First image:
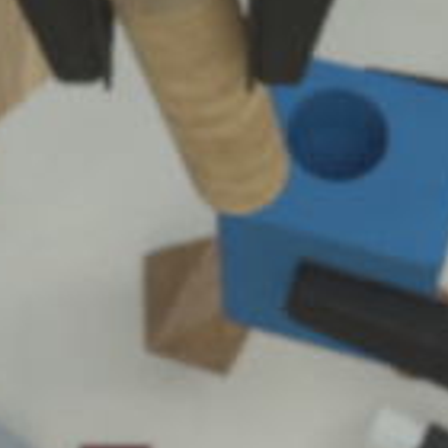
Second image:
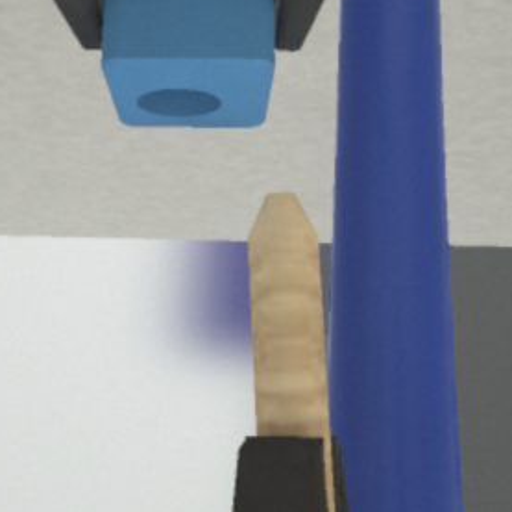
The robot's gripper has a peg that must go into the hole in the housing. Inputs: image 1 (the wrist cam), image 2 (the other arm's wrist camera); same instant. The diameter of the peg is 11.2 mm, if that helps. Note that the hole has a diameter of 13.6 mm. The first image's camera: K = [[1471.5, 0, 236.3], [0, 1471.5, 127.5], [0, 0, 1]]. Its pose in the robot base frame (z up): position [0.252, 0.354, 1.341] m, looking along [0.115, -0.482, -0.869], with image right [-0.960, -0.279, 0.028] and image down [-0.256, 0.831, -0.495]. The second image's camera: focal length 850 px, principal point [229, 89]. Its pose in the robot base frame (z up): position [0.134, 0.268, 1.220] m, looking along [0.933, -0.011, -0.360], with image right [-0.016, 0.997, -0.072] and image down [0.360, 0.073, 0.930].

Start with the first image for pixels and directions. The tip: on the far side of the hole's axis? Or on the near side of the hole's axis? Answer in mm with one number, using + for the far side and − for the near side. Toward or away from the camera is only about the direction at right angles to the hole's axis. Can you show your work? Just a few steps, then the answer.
The first image: tip at [247, 192], hole at [337, 134]
The second image: tip at [280, 193], hole at [179, 103]
Let g be the gap along the axis, d the offset away from the first image's camera, and s the offset to the right in the first image
s ≈ -10.7 mm
In the first image it looks -8.0 mm out along the axis: 0.44 g + 0.9 d + 0.06 s = -8.0
In the second image it looks 14.2 mm out along the axis: 0.95 g + 0.08 d - 0.31 s = 14.2
Solving: g = 12.7 mm, d = -14.4 mm
Answer: -14.4
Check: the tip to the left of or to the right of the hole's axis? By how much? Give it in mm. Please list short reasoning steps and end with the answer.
Tip at [247, 192], hole at [337, 134]
Gap along the axis ≈ 12.8 mm
Pushed straight in, it lands at [248, 232]
Its miss has a component of 83.4 px left
Scale that way ≈ 7.8 px/mm
Offset = 83.4 / 7.8 = 10.7 mm
Answer: left, 10.7 mm
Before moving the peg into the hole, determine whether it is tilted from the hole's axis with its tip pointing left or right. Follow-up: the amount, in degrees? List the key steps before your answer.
Tip at [247, 192]
30 mm back along its center line: [204, 74]
If it were straight, that would be at [246, 71]
The difference has a component of 41.8 px left
At about 9.96 px/mm, that's 41.8 / 9.96 = 4.2 mm
Its tail end leans asin(4.2 / 30) = 8° that way, so its tip points right
Answer: right, 8 deg
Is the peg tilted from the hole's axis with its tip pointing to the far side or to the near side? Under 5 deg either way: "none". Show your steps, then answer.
Tip at [247, 192]
30 mm back along its center line: [204, 74]
If it were straight, that would be at [246, 71]
The difference has a component of 3.5 px to the near side
At about 8.8 px/mm, that's 3.5 / 8.8 = 0.4 mm
Its tail end leans asin(0.4 / 30) = 1° that way, so its tip points to the far side
Answer: none
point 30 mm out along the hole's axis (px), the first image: [350, 17]
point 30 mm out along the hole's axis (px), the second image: [174, 297]
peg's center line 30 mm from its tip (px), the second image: [290, 388]
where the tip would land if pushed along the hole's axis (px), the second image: [279, 118]
